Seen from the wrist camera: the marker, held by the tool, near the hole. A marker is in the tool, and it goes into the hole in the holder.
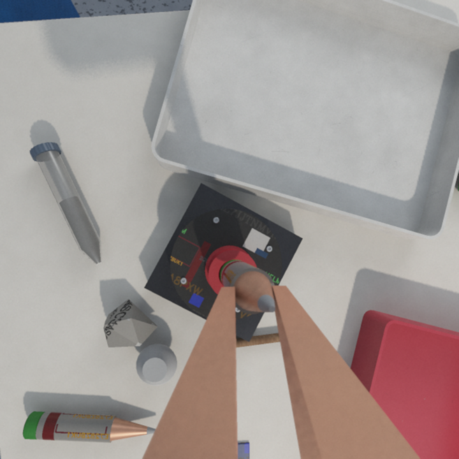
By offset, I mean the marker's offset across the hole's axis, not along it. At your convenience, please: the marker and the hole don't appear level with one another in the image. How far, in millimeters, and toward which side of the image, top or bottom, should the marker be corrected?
Toward the bottom, 1.5 mm
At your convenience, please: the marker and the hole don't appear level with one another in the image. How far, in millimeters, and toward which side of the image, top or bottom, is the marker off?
Toward the top, 1.5 mm
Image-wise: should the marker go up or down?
Down
